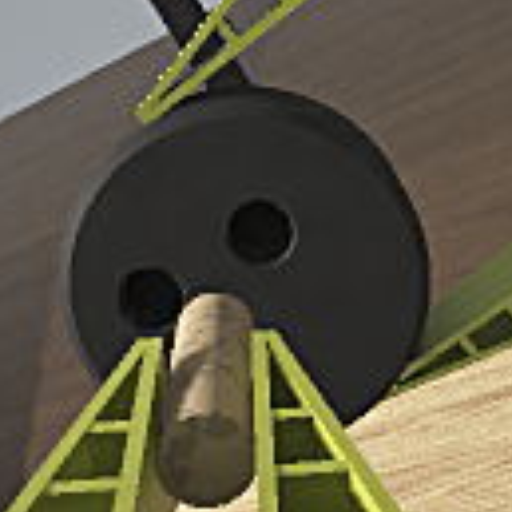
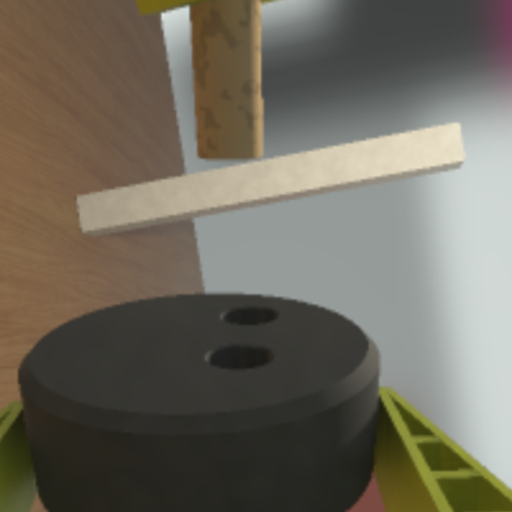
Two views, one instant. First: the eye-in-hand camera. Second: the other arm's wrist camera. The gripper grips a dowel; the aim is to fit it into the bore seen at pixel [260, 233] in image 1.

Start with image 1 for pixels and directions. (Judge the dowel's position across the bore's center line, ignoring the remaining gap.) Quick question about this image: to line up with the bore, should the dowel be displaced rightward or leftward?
It should be displaced rightward.

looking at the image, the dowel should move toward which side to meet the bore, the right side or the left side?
the right side

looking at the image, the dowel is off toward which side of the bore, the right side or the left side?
the left side

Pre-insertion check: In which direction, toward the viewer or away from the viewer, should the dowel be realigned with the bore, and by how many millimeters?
Toward the viewer, 5 mm

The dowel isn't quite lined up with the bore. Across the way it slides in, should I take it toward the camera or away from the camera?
toward

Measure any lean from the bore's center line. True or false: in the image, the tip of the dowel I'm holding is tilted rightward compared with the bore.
False

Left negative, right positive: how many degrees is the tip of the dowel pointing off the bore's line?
-2°

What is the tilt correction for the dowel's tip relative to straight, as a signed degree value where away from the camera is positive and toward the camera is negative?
-2°
